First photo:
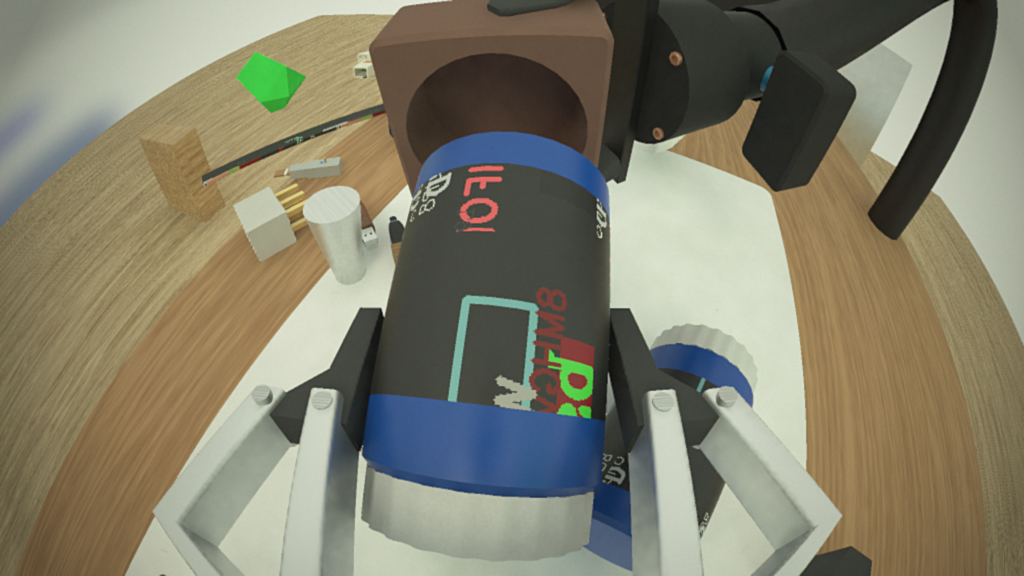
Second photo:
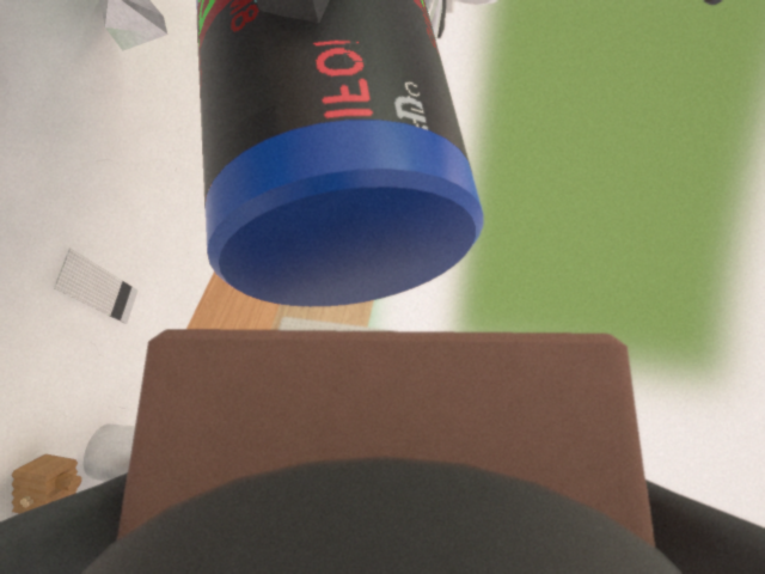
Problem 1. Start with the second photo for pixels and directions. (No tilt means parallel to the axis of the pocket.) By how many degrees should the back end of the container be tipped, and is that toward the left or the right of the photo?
10°, toward the right.

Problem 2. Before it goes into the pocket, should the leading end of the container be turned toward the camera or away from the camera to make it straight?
away

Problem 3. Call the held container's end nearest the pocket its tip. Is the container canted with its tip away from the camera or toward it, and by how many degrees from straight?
Tip toward the camera, 5°

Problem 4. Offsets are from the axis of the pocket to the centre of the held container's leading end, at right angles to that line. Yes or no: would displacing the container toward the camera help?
No

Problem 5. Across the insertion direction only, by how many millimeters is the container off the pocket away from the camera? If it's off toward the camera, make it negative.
-6.0 mm

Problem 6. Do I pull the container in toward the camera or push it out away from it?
Push it out away from the camera, 6.0 mm.

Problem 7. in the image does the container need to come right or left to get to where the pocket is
right
